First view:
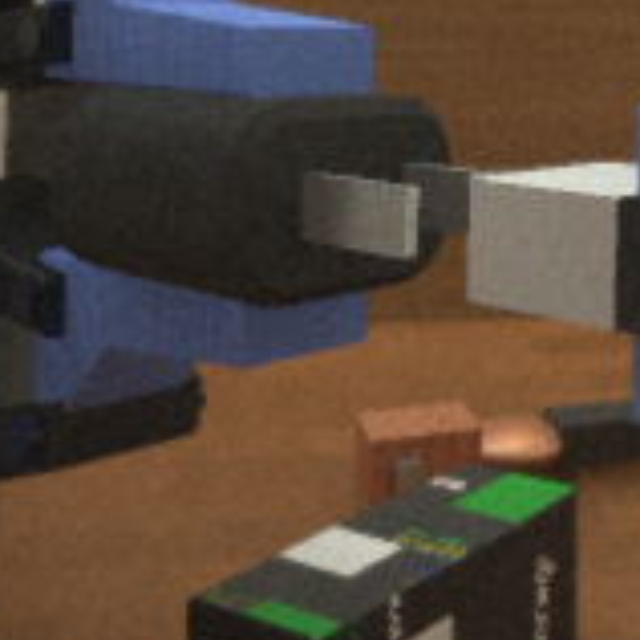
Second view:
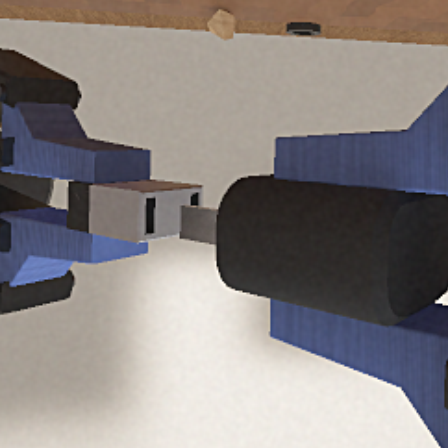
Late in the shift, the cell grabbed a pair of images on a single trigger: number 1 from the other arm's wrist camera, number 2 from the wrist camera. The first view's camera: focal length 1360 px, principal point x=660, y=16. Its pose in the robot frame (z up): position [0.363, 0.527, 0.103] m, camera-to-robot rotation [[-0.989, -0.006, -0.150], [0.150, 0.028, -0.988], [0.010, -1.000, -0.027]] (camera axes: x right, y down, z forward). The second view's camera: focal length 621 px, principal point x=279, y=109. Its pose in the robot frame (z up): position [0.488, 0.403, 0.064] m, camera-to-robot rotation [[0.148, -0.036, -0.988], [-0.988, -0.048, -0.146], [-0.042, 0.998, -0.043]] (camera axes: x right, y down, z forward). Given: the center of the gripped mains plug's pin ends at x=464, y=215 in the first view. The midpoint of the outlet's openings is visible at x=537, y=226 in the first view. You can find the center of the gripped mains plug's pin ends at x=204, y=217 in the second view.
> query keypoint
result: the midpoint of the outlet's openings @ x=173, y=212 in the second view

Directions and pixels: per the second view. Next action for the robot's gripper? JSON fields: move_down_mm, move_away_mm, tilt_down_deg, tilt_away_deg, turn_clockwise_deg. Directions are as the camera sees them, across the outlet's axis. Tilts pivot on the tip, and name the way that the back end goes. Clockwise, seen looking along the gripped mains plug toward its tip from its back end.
{"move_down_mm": 0.0, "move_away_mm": 0.0, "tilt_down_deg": 0, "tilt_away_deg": 0, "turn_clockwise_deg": 0}

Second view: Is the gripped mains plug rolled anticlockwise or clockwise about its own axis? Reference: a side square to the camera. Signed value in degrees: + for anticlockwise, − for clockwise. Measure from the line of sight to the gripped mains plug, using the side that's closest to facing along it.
12

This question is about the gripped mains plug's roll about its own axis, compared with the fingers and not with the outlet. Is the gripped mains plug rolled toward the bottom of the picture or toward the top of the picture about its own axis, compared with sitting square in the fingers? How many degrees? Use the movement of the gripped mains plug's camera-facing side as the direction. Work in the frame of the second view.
0 degrees
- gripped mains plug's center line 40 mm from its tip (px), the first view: x=204, y=175
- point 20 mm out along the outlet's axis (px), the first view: x=383, y=203
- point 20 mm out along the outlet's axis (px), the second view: x=247, y=224
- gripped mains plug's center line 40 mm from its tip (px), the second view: x=384, y=245
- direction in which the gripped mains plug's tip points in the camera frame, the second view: [-0.80, -0.01, 0.60]
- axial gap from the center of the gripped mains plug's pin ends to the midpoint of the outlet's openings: 0.90 cm
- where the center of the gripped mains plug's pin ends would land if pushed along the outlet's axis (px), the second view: x=173, y=212
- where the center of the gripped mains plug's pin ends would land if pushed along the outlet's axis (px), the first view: x=537, y=226
